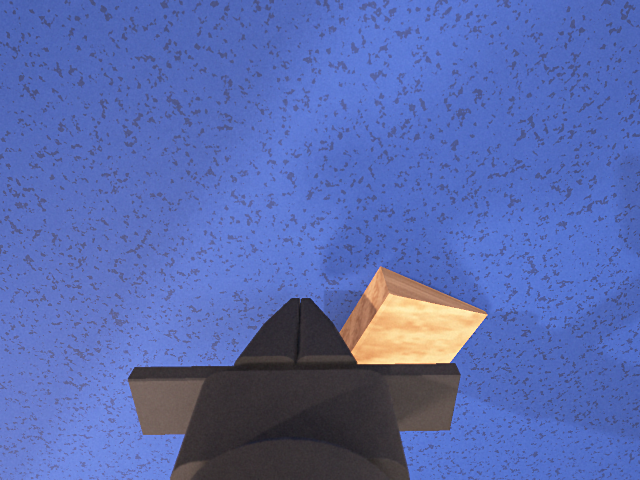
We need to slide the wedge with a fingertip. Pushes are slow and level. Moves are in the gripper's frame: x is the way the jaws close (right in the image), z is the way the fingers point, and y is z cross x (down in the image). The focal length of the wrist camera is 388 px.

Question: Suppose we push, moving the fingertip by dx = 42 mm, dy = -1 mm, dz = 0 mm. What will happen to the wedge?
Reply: It slides, and turns clockwise by about 25° (seen from above).

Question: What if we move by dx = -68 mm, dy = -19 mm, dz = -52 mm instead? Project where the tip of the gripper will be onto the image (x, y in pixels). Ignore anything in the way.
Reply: (57, 360)

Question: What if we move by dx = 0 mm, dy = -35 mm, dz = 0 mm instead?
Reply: (299, 235)
